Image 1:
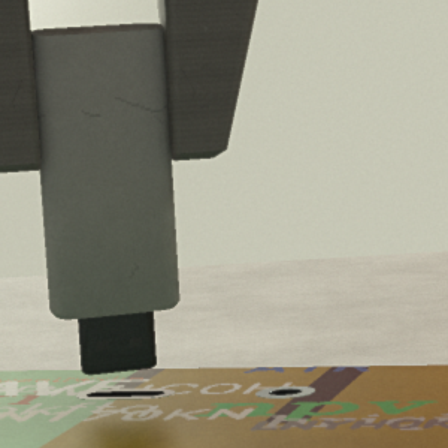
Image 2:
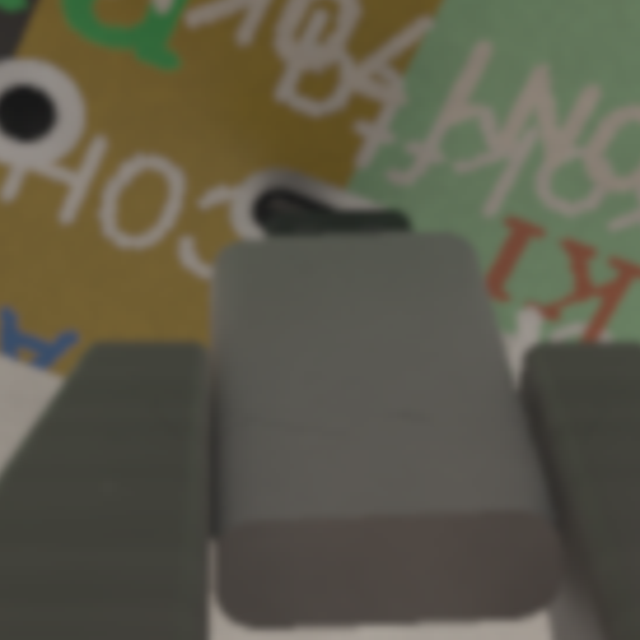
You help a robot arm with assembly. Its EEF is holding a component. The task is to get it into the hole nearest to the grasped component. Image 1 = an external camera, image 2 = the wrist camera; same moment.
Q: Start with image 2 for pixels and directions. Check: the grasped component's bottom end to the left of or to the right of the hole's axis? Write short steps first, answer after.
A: Tip at [337, 229], hole at [324, 228]
Gap along the axis ≈ 3.2 mm
Pushed straight in, it lands at [335, 203]
Its miss has a component of 13.3 px to the right
Scale that way ≈ 17.49 px/mm
Offset = 13.3 / 17.49 = 0.8 mm
Answer: right
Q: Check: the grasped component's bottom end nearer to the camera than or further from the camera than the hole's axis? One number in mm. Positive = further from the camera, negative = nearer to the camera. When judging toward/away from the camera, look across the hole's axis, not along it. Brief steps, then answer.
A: Image 2: tip at [337, 229], hole at [324, 228]
Image 1: tip at [119, 369], hole at [125, 394]
Let g be the gap along the axis, d the offset away from image 2's camera, and s the offset to the right in image 2
s ≈ 0.8 mm
In image 2 it looks 0.1 mm out along the axis: 0.47 g + 0.88 d - 0.01 s = 0.1
In image 1 it looks 2.8 mm out along the axis: 0.98 g + 0.18 d - 0.03 s = 2.8
Solving: g = 3.2 mm, d = -1.6 mm
Answer: -1.6
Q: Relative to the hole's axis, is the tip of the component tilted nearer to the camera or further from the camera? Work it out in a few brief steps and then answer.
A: Tip at [337, 229]
30 mm back along its center line: [373, 474]
If it were straight, that would be at [361, 544]
The difference has a component of 66.9 px nearer to the camera
At about 18.89 px/mm, that's 66.9 / 18.89 = 3.5 mm
Its back end leans asin(3.5 / 30) = 7° that way, so its tip points further from the camera
Answer: further
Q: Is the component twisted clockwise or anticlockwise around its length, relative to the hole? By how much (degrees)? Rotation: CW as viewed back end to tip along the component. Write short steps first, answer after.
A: Across its tip, its midline runs from [264, 231] to [411, 226]
Matched to the hole, that would run from [270, 202] to [404, 255]
So it's rolled about 26° anticlockwise
Answer: anticlockwise, 26°
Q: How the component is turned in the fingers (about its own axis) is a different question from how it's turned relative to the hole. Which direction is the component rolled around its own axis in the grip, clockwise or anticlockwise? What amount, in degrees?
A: anticlockwise, 2°
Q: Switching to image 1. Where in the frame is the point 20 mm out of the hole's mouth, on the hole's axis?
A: [115, 218]
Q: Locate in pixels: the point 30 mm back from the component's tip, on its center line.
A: [102, 106]
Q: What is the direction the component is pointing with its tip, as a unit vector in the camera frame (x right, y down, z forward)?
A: [0.00, 0.97, 0.24]
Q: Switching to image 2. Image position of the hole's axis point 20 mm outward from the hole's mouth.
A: [336, 415]
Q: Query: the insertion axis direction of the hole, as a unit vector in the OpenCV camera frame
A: [0.01, -0.44, 0.90]
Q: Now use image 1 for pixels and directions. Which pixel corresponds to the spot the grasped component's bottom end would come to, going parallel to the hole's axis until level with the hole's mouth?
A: [121, 397]
